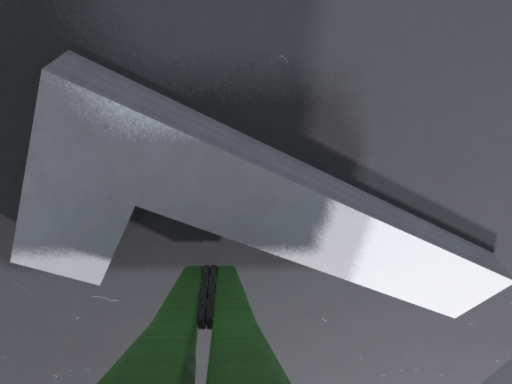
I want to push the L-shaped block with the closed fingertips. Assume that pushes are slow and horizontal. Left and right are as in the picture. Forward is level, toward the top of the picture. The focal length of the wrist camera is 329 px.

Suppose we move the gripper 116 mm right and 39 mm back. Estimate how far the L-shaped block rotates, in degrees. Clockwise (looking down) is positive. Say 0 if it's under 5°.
0
